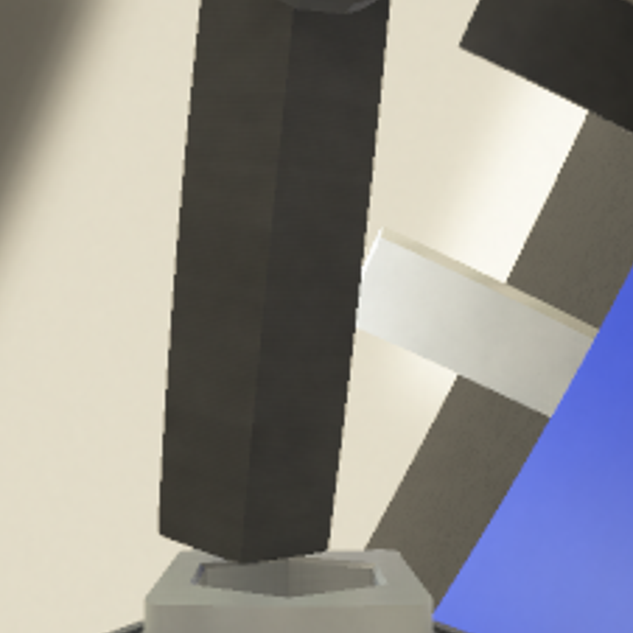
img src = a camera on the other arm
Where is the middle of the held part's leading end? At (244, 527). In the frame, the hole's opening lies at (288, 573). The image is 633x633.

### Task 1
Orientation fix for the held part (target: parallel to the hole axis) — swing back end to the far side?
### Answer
Yes
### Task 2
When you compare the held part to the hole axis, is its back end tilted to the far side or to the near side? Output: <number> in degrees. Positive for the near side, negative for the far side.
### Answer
15
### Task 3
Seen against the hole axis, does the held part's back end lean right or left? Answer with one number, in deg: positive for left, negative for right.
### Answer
-5
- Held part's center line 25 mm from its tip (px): (261, 350)
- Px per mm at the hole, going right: 7.4
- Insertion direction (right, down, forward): [0.00, 1.00, -0.02]
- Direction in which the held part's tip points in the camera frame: [-0.10, 0.97, 0.24]
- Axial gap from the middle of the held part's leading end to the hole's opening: 6 mm
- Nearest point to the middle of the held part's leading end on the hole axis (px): (288, 529)
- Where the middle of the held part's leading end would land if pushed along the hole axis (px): (245, 569)
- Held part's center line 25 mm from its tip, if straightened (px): (244, 346)
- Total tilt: 16°
